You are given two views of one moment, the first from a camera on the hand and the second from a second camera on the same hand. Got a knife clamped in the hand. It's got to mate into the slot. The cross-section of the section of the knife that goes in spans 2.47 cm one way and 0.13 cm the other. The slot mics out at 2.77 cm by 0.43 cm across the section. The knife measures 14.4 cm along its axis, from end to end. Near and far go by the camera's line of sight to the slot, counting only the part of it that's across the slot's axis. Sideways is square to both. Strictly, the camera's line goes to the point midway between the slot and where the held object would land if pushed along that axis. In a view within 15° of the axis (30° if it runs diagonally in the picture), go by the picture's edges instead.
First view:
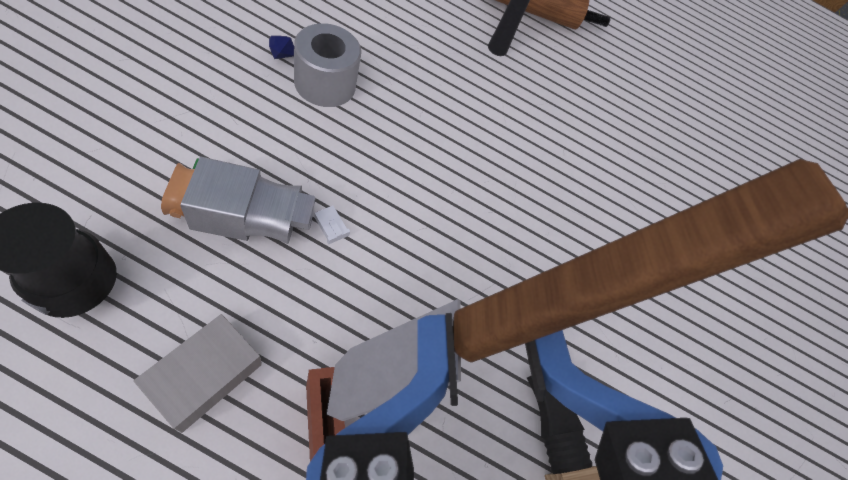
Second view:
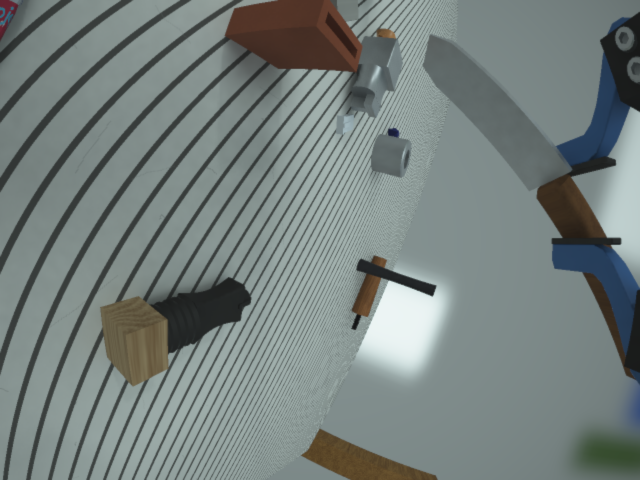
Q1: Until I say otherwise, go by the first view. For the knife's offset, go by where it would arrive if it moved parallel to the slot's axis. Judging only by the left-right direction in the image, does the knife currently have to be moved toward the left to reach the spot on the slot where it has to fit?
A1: No

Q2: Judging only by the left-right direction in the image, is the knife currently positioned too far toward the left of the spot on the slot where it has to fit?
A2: Yes

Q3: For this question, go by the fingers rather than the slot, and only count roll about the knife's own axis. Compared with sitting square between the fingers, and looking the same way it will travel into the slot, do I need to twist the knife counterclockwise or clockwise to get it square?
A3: counterclockwise

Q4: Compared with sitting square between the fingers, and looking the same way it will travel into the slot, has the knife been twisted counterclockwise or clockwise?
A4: clockwise

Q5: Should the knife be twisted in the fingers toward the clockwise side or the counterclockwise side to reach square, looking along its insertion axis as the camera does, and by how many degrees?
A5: the counterclockwise side, 6 degrees

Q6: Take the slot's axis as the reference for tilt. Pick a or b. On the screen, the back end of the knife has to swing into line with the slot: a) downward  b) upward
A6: a

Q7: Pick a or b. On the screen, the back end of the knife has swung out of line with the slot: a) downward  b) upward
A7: b

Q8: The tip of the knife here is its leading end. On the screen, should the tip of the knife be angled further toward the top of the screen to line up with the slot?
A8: Yes

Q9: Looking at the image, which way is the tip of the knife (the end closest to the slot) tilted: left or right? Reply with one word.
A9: left

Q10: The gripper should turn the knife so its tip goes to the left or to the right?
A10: So the tip goes to the right.

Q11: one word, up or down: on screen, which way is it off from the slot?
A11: up

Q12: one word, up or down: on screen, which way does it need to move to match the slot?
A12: down

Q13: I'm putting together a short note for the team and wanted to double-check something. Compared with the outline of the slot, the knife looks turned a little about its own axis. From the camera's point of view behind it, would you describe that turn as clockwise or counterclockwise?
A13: Clockwise

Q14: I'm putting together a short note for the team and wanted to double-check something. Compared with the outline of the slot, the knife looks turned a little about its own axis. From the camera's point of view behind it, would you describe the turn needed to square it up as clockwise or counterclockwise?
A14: Counterclockwise
